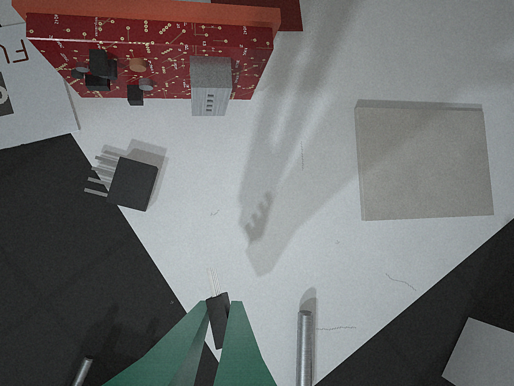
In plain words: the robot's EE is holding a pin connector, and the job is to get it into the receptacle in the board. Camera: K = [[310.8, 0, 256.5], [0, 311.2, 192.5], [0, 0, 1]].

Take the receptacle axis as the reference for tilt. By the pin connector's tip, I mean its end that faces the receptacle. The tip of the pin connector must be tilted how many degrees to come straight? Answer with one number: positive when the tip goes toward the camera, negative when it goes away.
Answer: +11°
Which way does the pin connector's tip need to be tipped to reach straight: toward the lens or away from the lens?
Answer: Toward the lens, by 11°.
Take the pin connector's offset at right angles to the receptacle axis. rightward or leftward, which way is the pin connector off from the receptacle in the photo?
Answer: leftward
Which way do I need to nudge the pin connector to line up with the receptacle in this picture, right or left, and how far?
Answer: Right, 3 mm
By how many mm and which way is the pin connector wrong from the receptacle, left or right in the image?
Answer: 3 mm left
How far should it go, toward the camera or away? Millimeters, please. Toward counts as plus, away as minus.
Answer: +6 mm
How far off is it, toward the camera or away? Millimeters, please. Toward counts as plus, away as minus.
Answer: -6 mm
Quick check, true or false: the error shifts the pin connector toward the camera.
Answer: False
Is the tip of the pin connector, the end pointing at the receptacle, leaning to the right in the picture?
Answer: No
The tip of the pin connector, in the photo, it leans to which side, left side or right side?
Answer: left
